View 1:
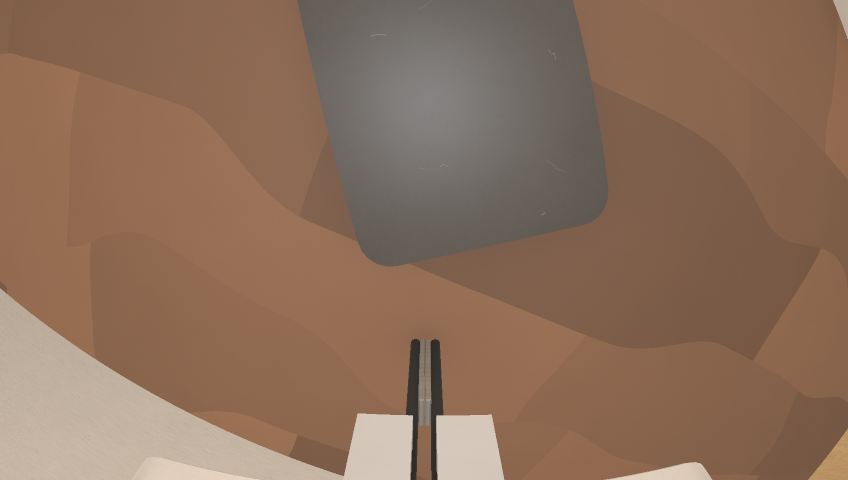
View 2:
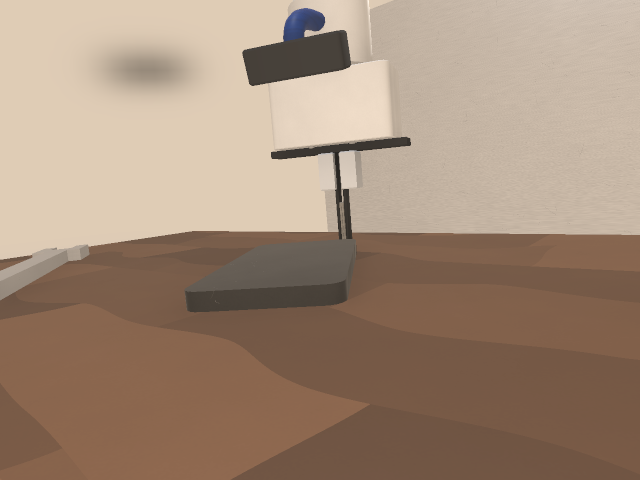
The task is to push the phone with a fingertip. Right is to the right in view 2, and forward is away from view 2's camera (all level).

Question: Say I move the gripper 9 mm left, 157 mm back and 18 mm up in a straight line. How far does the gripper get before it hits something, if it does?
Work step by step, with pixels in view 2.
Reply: Path of the gripper's tip: [345, 239] to [341, 243]
Height above the table: 5 mm to 22 mm
After 30 mm, a finger hits the phone at [347, 239].
Answer: About 30 mm
